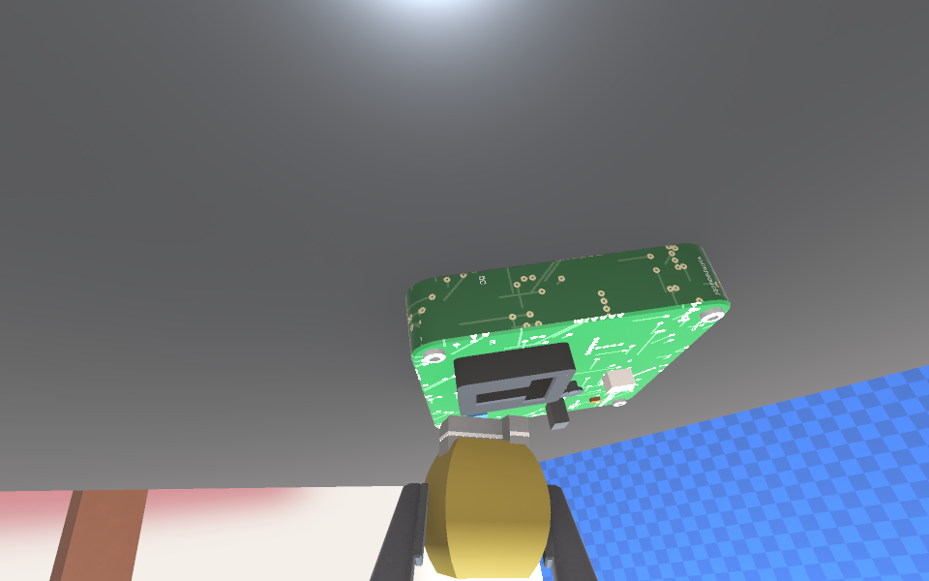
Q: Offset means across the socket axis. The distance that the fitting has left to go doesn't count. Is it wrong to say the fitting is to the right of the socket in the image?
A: Yes
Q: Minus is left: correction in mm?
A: 10 mm
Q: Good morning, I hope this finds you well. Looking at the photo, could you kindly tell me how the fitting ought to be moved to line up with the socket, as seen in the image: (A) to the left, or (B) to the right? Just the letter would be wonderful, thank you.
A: B
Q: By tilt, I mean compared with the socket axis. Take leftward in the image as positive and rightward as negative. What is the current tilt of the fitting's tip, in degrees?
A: -9°
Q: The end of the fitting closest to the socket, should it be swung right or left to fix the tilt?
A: It should be swung left.
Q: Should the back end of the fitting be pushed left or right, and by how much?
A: Right, 9°
